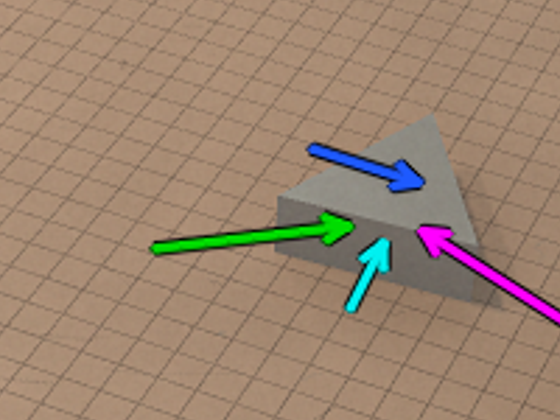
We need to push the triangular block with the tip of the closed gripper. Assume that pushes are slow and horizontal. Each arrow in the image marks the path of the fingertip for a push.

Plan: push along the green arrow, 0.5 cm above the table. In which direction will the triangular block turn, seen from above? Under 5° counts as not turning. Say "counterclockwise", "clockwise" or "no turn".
no turn
